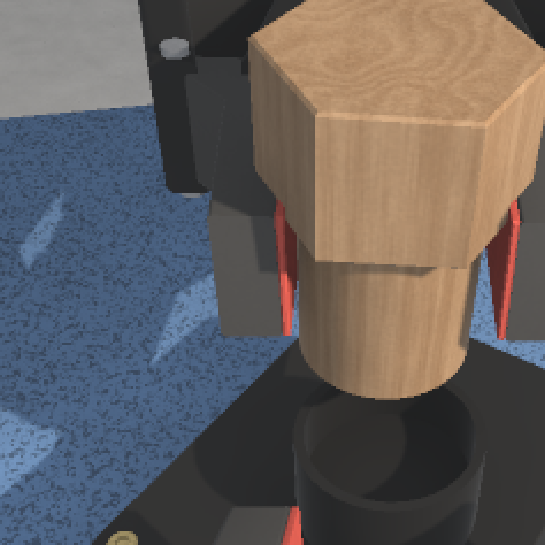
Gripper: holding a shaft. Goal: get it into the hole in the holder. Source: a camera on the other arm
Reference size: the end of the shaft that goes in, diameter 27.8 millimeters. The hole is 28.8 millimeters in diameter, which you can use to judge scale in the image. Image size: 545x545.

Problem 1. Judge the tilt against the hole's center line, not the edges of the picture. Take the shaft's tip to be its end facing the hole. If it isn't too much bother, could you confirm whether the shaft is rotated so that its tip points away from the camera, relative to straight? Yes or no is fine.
Yes
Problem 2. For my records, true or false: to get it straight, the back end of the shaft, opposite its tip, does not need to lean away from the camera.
False
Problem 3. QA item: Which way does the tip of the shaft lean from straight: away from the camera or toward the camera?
The tip leans 2° away from the camera.
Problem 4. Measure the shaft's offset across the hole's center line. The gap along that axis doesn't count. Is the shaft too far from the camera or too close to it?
Too far from the camera, by 9 mm.
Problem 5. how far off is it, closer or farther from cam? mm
farther, 9 mm
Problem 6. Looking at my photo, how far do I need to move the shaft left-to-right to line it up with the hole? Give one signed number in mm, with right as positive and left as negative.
+2 mm
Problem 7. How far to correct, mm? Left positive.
-2 mm
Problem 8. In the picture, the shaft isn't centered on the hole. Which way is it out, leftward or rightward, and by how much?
Leftward, 2 mm
